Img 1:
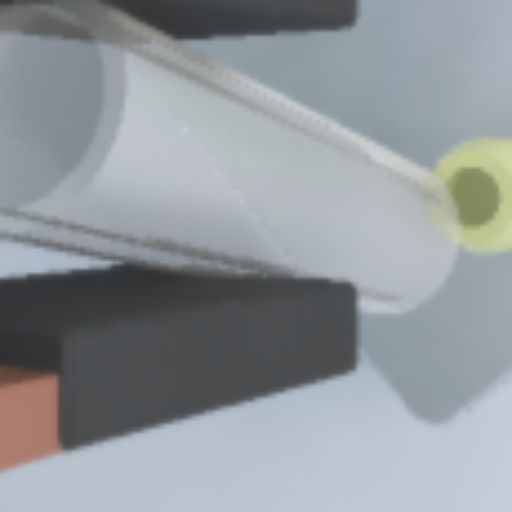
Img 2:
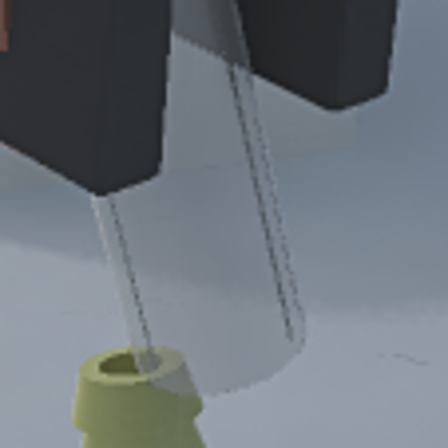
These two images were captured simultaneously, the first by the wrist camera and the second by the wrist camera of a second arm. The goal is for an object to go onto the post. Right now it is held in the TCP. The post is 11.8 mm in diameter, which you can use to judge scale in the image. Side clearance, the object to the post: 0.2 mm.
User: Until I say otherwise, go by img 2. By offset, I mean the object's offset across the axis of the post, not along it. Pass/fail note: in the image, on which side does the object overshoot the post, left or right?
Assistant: Right
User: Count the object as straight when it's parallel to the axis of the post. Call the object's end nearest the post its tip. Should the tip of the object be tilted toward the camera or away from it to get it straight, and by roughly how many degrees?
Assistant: Toward the camera, 12.1°
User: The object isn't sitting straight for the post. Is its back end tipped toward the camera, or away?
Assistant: Toward
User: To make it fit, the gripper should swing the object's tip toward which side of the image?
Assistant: Left
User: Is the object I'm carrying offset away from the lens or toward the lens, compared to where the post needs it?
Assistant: It's offset toward the lens.
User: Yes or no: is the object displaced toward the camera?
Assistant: Yes
